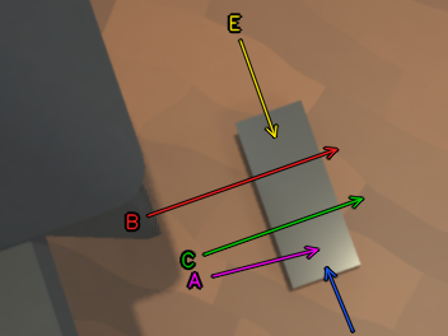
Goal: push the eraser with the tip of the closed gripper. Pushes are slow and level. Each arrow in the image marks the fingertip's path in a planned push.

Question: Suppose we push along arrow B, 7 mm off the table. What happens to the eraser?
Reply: It slides, and turns clockwise by about 45° (seen from above).
